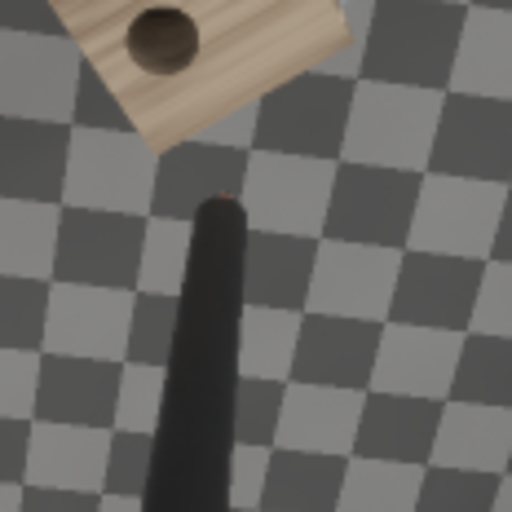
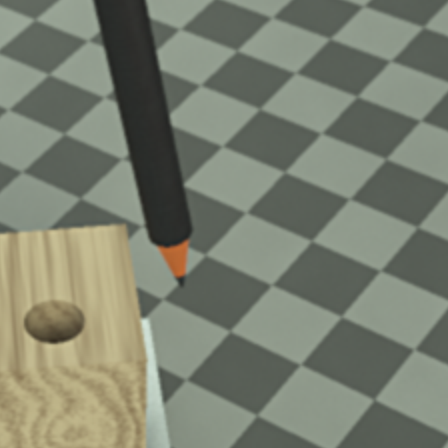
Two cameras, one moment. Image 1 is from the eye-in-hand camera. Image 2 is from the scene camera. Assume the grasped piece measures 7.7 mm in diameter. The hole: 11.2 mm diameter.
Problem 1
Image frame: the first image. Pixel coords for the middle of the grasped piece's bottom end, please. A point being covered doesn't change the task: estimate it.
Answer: (224, 193)
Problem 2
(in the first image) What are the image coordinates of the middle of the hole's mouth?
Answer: (162, 41)
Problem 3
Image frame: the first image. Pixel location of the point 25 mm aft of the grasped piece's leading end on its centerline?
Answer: (217, 249)
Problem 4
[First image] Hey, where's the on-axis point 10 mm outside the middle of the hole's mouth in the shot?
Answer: (163, 65)
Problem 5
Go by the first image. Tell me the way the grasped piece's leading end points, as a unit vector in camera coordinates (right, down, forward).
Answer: [0.06, -0.30, 0.95]
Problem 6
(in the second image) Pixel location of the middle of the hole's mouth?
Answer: (54, 321)
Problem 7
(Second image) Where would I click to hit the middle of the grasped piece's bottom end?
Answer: (182, 285)
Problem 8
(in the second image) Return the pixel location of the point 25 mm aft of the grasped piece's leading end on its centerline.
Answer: (159, 180)
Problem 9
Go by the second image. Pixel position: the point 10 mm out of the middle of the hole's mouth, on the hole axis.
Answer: (52, 282)
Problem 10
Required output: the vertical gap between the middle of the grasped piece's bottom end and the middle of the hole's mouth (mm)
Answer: 9.9 mm
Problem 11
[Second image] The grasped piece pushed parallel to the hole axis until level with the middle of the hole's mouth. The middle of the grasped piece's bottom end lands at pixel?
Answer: (180, 324)
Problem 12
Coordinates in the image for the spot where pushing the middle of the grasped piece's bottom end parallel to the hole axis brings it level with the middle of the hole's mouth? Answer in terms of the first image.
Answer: (220, 165)
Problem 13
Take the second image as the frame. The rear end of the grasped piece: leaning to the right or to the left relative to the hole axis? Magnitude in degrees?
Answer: Left, 10 deg
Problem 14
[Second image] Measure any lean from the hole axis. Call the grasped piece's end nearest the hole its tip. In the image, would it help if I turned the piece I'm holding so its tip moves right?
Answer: No
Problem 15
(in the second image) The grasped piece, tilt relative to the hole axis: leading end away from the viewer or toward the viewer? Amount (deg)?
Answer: Away, 1 deg
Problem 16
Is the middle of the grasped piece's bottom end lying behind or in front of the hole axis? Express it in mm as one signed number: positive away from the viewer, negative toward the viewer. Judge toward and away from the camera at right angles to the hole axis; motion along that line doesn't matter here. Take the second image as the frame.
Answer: -0.8
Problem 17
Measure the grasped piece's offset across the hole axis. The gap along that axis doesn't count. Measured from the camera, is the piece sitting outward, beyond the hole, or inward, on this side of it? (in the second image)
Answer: Inward
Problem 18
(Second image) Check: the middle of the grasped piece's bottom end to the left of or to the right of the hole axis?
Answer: Right
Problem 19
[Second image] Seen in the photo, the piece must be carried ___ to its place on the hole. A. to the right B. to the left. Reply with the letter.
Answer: B
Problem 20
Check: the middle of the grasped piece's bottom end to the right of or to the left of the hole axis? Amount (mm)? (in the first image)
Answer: Right, 7.3 mm
